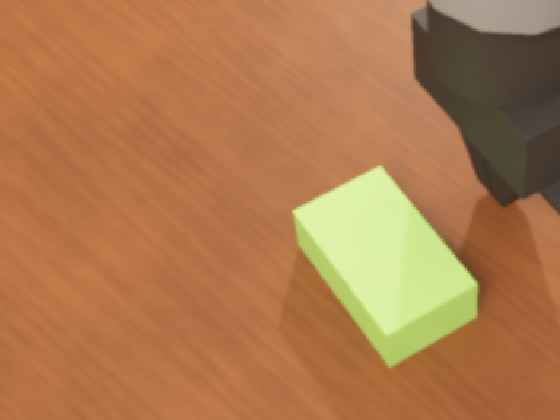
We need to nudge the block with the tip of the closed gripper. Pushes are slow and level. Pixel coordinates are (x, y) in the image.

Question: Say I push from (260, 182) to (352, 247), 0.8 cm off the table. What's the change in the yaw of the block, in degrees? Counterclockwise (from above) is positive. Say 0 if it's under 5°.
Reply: 0

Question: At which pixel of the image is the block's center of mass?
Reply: (384, 263)

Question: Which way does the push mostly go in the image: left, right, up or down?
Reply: right
